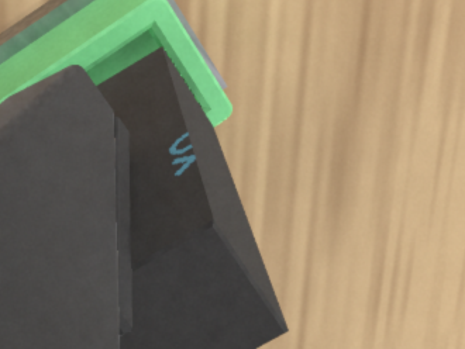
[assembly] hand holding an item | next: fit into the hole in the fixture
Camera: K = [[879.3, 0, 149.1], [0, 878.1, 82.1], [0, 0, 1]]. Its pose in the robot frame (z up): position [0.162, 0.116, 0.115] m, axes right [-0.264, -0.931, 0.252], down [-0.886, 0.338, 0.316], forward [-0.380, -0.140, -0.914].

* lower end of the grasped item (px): (127, 121)
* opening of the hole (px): (119, 109)
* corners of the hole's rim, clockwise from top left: (31, 111), (152, 29), (203, 108), (88, 187)
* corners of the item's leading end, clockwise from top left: (39, 118), (161, 45), (212, 124), (94, 193)
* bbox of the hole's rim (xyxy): [31, 29, 203, 187]
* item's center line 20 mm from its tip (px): (139, 204)
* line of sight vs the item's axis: 24°
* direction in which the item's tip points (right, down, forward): [-0.08, -0.36, 0.93]
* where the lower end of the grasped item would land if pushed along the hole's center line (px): (119, 110)
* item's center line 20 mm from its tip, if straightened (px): (174, 195)
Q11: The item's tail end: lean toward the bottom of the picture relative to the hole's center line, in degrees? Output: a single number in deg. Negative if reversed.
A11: 2
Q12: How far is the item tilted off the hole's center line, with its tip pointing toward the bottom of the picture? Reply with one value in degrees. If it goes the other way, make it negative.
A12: -2
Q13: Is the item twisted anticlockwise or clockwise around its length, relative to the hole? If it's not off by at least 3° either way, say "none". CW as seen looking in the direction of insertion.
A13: none
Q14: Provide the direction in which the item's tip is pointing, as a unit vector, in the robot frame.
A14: [-0.01, -0.17, -0.98]
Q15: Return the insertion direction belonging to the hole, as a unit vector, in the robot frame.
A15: [0.00, 0.00, -1.00]
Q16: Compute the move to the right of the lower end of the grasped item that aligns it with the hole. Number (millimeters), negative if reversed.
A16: 0
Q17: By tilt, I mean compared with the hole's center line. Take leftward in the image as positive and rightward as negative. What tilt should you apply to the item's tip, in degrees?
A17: 10°
